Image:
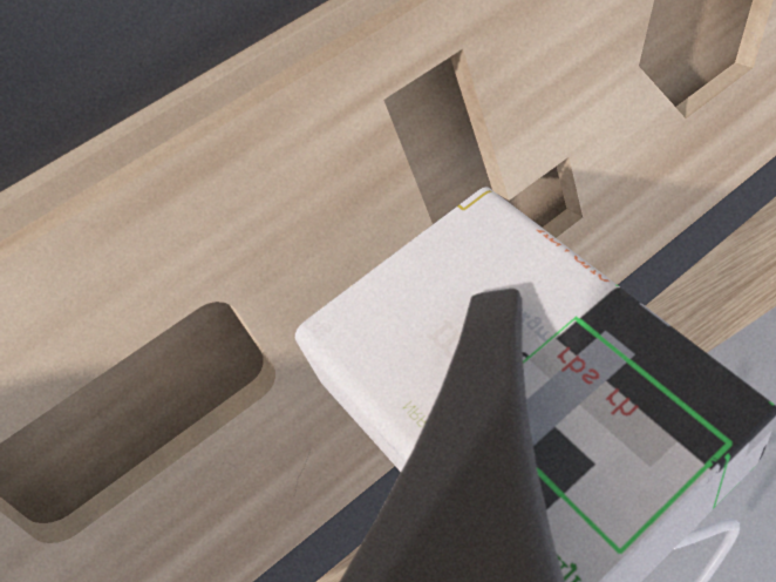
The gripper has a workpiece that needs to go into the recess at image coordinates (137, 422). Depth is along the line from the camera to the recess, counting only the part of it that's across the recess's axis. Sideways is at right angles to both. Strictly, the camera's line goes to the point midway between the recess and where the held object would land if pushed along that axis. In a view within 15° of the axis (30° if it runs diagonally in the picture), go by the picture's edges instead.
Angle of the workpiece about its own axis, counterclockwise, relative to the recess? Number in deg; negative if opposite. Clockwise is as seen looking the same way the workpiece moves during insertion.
1

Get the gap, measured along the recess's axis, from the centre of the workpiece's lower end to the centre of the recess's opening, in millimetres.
8.5 mm

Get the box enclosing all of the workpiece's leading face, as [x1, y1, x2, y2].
[289, 180, 501, 389]

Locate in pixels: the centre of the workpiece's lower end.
(405, 286)

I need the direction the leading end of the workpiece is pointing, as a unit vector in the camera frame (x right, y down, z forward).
[-0.65, -0.57, 0.51]

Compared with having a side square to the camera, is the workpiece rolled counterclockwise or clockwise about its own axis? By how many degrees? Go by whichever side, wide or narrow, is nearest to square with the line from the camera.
clockwise, 17 deg

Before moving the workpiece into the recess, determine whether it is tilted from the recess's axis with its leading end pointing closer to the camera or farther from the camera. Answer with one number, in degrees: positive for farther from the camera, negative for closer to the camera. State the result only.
-13

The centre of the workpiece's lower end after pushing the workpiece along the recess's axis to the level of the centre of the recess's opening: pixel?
(375, 262)

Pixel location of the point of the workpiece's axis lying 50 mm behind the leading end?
(672, 532)
